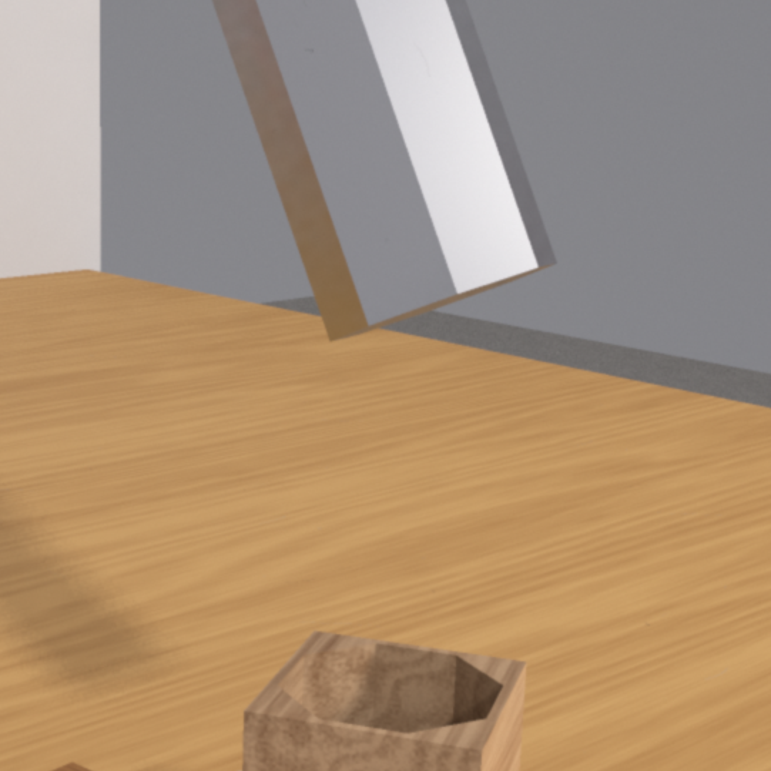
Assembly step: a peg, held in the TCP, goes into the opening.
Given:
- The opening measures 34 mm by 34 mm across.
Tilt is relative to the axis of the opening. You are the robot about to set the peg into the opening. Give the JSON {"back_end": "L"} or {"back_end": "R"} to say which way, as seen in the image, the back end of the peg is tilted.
{"back_end": "L"}

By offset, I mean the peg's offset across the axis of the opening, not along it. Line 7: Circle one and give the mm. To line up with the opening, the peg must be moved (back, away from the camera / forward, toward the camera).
Back, away from the camera, 1 mm

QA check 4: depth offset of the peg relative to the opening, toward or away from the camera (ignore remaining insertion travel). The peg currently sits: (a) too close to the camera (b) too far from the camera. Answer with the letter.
a

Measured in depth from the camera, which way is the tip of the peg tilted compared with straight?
Toward the camera

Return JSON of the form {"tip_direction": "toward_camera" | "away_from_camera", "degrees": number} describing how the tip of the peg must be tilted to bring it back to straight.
{"tip_direction": "away_from_camera", "degrees": 11}

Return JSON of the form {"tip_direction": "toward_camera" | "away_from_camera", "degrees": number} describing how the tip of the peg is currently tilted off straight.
{"tip_direction": "toward_camera", "degrees": 11}

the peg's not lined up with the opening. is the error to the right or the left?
to the right

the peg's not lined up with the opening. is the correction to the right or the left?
to the left
